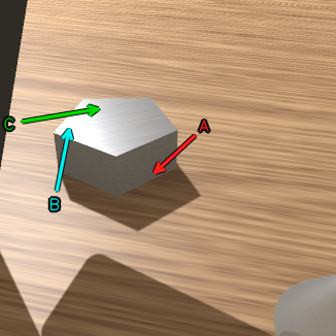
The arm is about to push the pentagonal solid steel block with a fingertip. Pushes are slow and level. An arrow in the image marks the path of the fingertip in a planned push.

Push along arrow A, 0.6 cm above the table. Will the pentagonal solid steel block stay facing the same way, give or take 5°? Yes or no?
No
